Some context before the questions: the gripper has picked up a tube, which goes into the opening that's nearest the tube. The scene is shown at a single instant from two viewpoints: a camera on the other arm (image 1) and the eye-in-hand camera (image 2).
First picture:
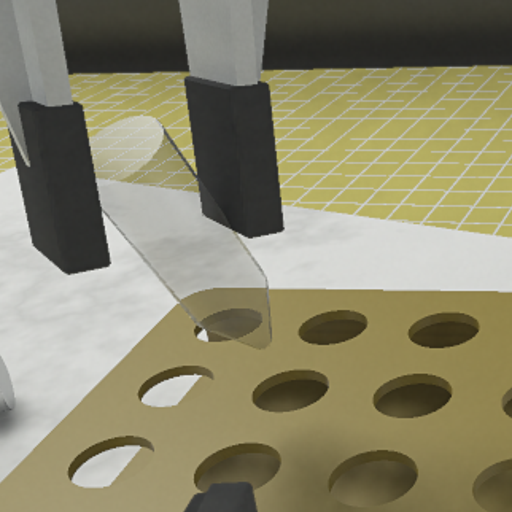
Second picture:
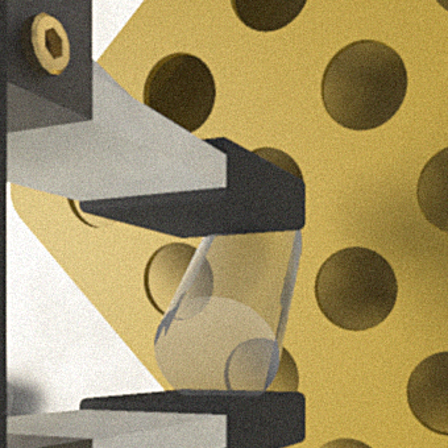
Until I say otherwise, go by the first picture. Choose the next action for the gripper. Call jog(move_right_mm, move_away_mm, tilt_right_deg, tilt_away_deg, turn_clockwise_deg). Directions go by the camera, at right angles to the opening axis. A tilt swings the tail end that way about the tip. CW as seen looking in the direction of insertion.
jog(4.0, 9.0, 17, 18, 0)
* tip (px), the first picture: (263, 341)
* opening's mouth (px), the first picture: (290, 390)
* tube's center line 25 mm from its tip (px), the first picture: (215, 278)
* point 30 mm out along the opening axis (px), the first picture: (267, 292)
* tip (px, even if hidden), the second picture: (264, 212)
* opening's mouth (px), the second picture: (264, 189)
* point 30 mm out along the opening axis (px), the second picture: (220, 182)
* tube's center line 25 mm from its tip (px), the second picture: (250, 255)
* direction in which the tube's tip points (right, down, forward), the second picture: [0.15, -0.49, 0.86]
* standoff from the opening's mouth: 0.0212 m
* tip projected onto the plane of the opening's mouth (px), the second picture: (292, 214)
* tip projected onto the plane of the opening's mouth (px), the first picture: (279, 410)
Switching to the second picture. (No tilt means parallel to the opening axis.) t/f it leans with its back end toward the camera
true
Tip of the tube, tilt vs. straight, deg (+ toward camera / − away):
-14°
